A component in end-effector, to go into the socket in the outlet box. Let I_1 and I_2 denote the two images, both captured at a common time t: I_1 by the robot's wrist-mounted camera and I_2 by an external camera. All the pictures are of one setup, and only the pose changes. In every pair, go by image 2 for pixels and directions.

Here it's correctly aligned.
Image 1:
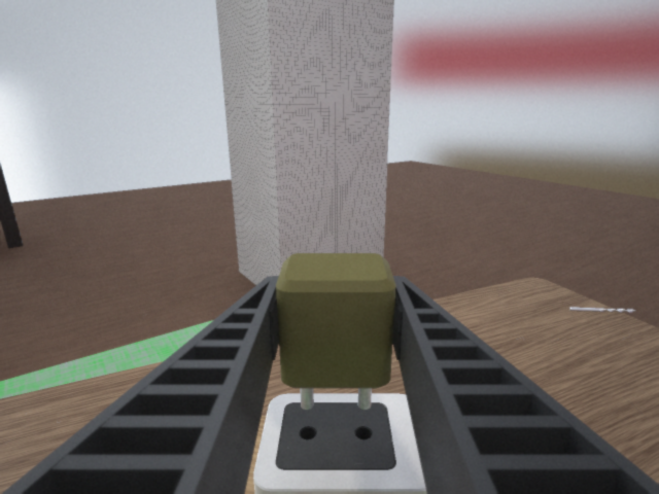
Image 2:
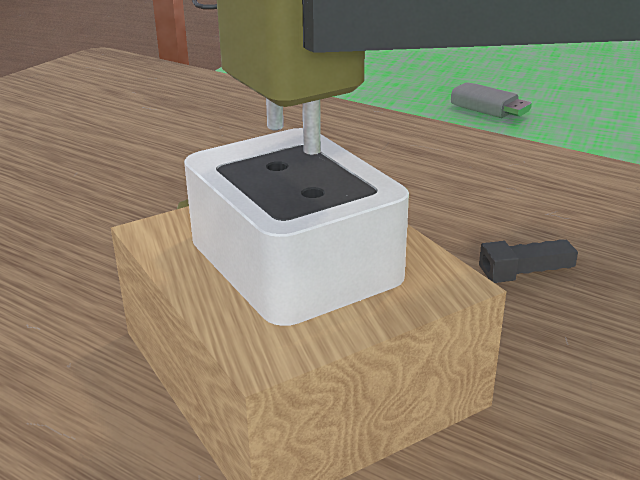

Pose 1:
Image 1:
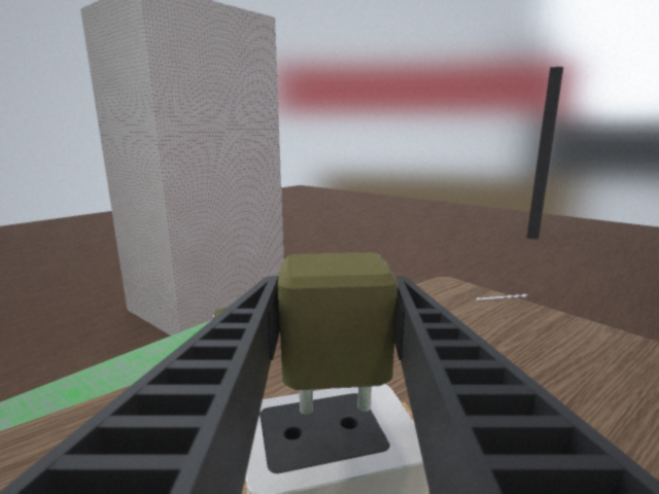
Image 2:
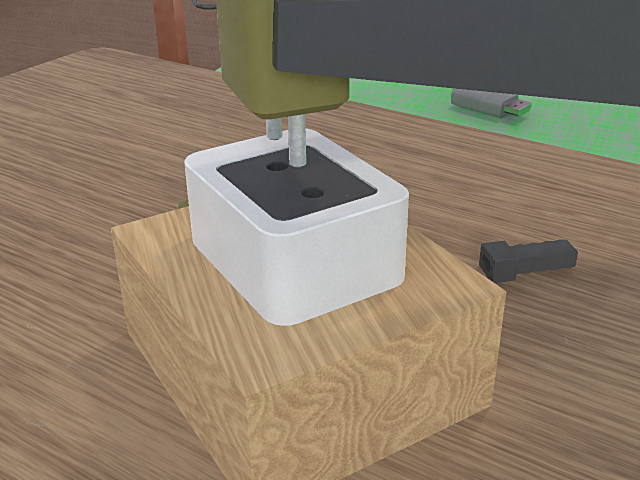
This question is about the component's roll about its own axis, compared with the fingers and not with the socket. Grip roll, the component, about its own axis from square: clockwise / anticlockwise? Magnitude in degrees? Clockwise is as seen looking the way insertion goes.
anticlockwise, 5°
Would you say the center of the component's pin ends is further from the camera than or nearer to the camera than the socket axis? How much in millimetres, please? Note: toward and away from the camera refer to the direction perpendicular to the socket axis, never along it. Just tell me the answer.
further, 4.3 mm
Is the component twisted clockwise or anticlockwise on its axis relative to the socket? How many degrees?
clockwise, 10°
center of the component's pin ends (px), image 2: [285, 150]
